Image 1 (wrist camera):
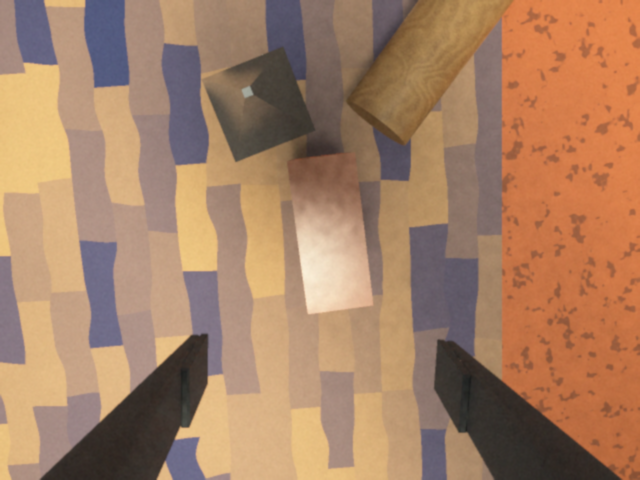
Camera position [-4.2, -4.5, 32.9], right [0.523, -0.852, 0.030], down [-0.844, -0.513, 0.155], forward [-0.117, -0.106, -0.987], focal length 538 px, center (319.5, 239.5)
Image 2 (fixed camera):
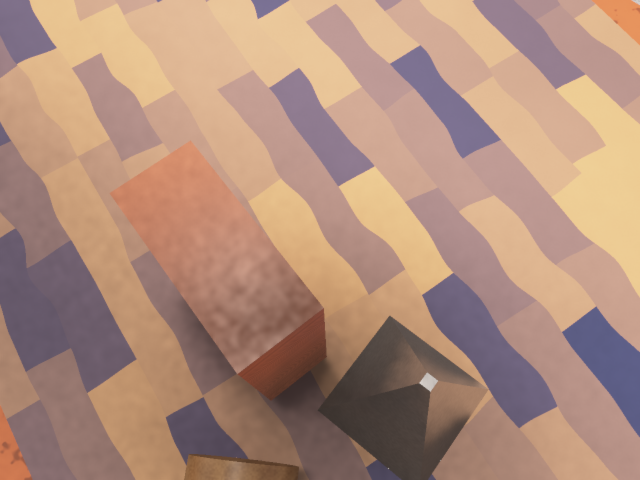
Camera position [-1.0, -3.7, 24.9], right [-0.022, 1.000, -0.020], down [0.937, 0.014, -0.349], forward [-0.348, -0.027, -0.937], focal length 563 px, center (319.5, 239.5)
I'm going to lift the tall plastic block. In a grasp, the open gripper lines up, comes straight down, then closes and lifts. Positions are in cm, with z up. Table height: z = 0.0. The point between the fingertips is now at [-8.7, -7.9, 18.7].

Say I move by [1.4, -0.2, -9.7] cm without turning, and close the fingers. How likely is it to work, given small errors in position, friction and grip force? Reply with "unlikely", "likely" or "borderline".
borderline

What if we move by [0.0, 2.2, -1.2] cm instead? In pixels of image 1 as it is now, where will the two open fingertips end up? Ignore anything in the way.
[149, 305] and [362, 311]

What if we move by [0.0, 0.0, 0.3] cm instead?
[205, 363] and [436, 368]

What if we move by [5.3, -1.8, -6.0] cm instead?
[348, 209] and [512, 214]

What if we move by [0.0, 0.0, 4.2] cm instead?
[171, 436] and [484, 442]

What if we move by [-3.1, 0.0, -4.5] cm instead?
[187, 382] and [359, 385]

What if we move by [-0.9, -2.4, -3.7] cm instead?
[273, 373] and [450, 377]

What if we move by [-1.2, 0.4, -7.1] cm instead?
[214, 313] and [368, 317]

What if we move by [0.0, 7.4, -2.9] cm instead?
[17, 208] and [219, 215]
